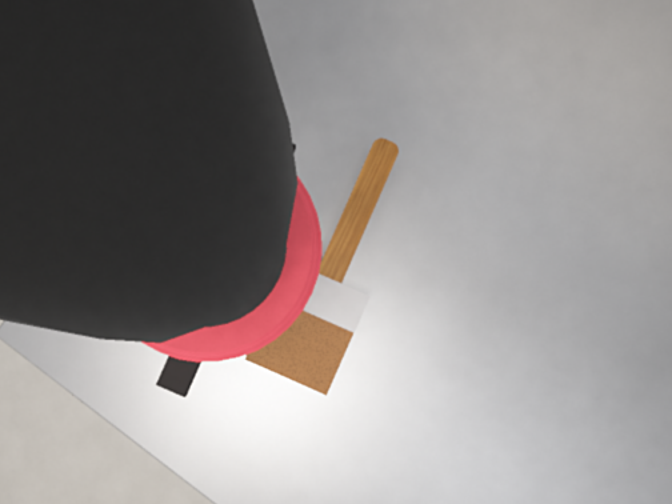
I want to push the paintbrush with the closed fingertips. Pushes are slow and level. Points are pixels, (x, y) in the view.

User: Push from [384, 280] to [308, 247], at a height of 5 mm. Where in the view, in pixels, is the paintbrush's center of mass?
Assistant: [324, 287]

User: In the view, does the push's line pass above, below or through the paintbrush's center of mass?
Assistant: Above it

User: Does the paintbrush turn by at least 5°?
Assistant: Yes
